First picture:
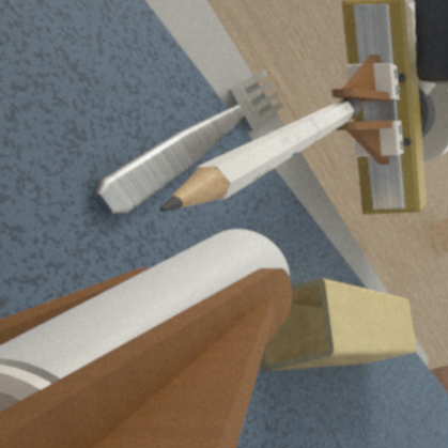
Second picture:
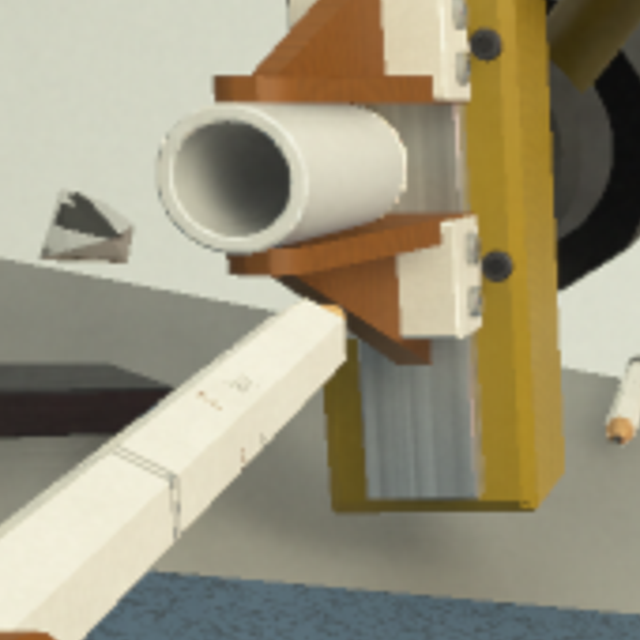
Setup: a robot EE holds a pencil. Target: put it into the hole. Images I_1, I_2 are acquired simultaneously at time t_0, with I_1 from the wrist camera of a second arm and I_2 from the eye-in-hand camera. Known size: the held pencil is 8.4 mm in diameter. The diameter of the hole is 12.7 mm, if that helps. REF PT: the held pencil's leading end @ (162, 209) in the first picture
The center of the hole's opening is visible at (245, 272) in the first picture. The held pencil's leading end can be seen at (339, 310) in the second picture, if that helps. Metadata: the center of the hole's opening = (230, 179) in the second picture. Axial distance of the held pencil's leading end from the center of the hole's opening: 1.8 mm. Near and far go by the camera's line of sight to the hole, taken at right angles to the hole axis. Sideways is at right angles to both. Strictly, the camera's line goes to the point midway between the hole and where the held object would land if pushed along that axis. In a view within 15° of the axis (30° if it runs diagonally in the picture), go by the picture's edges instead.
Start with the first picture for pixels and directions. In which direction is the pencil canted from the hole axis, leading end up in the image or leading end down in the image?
Down

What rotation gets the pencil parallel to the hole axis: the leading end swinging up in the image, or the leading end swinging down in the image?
Up

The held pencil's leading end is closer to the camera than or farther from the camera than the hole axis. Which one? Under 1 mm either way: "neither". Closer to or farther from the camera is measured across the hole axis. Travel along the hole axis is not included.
Farther

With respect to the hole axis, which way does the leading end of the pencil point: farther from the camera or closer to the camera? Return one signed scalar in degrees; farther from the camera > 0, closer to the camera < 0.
-1

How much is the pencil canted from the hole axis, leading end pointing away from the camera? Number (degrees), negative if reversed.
-1

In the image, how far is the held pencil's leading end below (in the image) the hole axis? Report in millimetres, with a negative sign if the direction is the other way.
-16

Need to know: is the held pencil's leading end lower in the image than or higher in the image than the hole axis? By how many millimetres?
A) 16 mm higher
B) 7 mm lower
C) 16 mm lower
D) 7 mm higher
A
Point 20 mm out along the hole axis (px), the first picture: (290, 240)
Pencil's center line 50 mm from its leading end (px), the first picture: (268, 151)
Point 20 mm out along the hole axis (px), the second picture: (165, 188)
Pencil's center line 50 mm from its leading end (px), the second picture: (232, 406)
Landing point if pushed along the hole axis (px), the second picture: (343, 308)
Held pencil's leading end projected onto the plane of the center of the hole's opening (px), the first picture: (155, 212)
